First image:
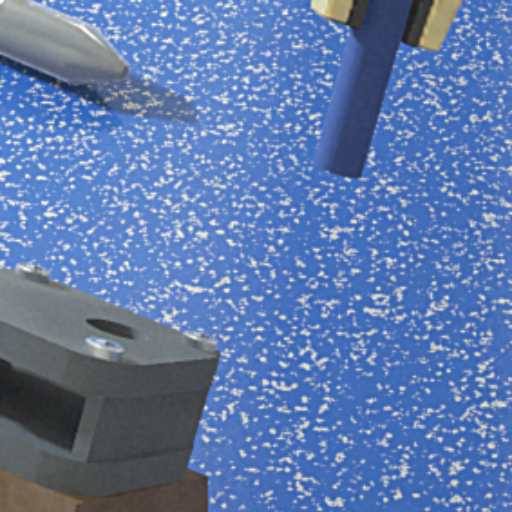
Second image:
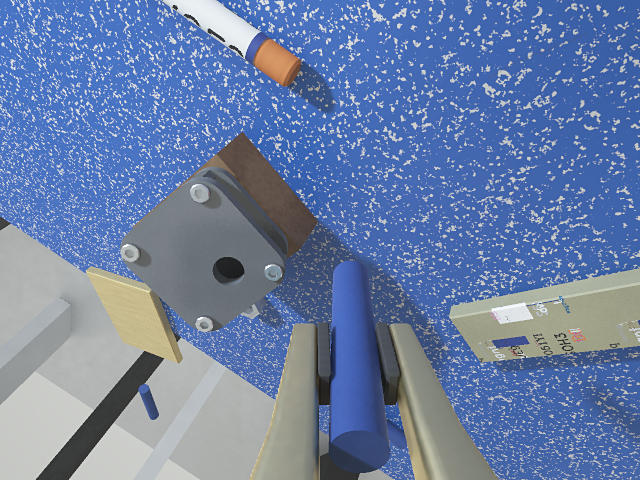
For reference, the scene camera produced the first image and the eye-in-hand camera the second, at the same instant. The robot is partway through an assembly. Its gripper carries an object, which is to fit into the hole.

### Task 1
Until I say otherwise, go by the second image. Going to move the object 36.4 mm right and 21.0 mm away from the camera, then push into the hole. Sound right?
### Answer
No. That move goes the wrong way. Swing the object's rear end 2.6° right and 4.5° towards the camera, pivoting on its tip. Move the object 36.4 mm left and 21.0 mm away from the camera. Then push it straight in.
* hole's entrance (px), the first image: (117, 329)
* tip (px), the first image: (337, 170)
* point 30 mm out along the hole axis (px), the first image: (164, 160)
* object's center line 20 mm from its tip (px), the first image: (367, 63)
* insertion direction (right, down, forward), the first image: [-0.30, 0.92, 0.26]
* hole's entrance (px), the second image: (228, 271)
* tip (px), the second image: (350, 276)
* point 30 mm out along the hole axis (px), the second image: (209, 316)
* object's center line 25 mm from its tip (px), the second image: (353, 334)
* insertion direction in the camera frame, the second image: [0.00, -0.36, 0.93]
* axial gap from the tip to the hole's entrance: 34.2 mm
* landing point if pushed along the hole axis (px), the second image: (341, 232)
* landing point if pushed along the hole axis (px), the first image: (283, 346)

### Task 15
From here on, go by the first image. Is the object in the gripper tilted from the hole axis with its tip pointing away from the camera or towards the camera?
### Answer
away

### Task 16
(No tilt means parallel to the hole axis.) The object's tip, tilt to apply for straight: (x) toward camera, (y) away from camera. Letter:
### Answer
x

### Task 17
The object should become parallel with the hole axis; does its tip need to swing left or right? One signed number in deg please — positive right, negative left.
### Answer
-1.3
